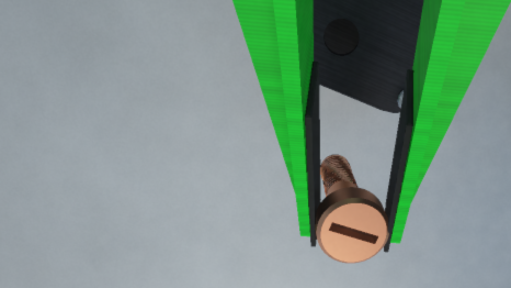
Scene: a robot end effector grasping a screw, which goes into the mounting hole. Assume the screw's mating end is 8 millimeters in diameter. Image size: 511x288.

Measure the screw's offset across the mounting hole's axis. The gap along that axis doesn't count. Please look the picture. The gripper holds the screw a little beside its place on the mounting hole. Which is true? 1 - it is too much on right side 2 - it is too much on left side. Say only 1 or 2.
2
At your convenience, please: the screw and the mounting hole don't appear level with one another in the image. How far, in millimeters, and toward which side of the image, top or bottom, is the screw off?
Toward the bottom, 31.2 mm
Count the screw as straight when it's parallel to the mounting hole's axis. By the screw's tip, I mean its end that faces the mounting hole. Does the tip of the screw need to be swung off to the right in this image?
Yes.
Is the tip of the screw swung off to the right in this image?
No.
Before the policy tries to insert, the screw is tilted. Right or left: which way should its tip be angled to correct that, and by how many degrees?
Right, 7 degrees
